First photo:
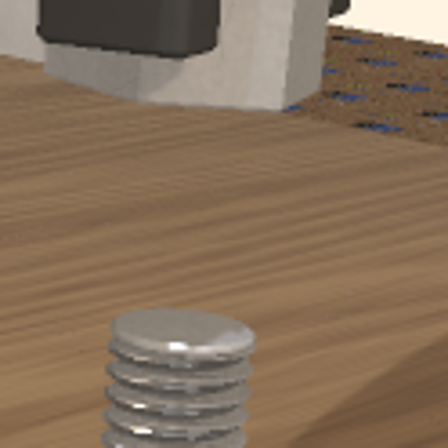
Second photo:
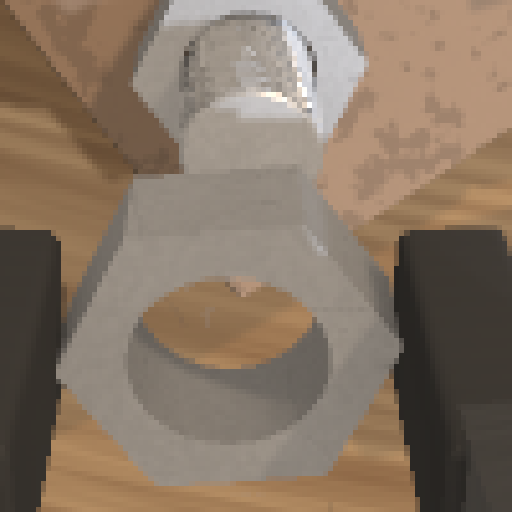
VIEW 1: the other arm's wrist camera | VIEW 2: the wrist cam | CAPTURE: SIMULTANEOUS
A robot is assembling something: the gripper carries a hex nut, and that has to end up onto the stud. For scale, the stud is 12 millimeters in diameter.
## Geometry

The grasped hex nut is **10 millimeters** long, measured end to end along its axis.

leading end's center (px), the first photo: (183, 84)
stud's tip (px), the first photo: (183, 326)
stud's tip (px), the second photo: (252, 156)
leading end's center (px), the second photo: (228, 291)
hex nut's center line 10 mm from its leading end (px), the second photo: (228, 362)
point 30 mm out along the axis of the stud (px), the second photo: (259, 344)
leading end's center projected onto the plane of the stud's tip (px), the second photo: (228, 183)
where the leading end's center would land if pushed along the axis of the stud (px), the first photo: (164, 316)
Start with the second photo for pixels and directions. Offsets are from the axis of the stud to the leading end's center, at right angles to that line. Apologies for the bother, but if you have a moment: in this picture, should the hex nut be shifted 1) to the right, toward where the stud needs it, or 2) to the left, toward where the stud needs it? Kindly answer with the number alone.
1
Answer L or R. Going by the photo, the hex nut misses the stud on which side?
L
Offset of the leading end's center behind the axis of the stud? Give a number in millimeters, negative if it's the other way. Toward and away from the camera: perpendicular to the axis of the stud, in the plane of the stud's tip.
2
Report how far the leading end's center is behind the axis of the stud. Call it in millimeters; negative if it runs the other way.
2
